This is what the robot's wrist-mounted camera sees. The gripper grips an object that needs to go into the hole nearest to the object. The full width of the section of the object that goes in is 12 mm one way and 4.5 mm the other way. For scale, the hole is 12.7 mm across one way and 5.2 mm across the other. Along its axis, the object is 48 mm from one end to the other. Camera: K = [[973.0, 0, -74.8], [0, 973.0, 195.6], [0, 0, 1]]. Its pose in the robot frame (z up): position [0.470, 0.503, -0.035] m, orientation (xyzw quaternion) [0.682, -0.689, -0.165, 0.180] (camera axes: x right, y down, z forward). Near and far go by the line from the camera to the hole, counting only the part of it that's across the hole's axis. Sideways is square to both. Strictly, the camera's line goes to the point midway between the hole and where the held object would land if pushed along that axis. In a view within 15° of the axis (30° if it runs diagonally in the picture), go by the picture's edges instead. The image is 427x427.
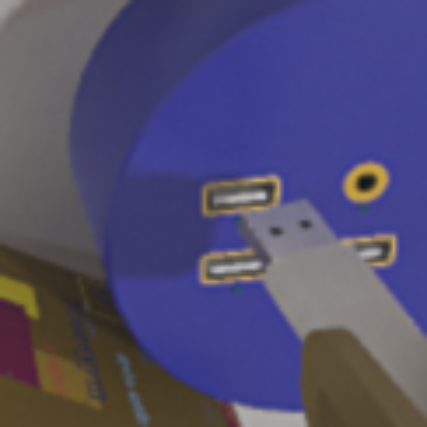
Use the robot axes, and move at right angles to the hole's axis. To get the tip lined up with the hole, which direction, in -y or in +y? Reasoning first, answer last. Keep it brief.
Move right ≈ -2.7 mm, along [0.59, -0.81, 0.00]
Move away from the camera ≈ 1.8 mm, along [-0.81, -0.59, 0.00]
y: -2.7 × -0.81 + 1.8 × -0.59 = 1.1 mm
=> +y
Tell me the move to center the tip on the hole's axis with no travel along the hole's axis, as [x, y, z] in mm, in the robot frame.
[-3.0, 1.1, 0.0]
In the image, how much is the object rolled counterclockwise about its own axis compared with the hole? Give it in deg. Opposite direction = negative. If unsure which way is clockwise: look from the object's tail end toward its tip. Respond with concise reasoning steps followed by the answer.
Across its tip, its midline runs from [239, 222] to [304, 207]
Matched to the hole, that would run from [239, 222] to [304, 207]
So it's rolled about 0°
=> 0
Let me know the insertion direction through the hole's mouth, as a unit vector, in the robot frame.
[0.00, 0.00, -1.00]
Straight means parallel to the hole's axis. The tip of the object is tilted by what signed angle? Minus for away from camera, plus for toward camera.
+18°
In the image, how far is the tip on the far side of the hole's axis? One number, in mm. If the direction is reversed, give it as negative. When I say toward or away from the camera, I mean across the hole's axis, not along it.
-1.8
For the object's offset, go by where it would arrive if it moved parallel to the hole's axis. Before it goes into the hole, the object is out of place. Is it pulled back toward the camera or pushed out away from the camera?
Pulled back
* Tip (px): [272, 214]
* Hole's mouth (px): [240, 196]
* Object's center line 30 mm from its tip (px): [368, 348]
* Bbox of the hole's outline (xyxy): [206, 179, 276, 212]
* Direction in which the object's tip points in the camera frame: [-0.22, -0.65, 0.73]
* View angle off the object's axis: 53°
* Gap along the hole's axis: 12.5 mm
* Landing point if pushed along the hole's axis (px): [249, 181]
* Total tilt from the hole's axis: 18°
